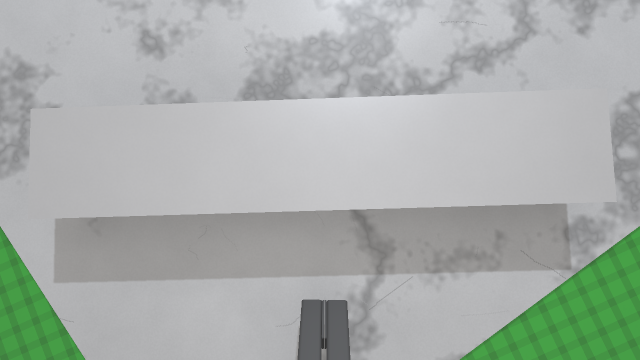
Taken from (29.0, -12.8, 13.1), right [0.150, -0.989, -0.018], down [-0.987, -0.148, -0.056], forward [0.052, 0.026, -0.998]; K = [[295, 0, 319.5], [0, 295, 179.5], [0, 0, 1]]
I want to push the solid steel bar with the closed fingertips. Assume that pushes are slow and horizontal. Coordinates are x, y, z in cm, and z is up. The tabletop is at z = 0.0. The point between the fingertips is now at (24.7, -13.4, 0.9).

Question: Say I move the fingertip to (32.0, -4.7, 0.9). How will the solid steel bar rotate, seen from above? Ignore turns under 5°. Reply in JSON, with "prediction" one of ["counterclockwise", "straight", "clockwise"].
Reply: {"prediction": "clockwise"}
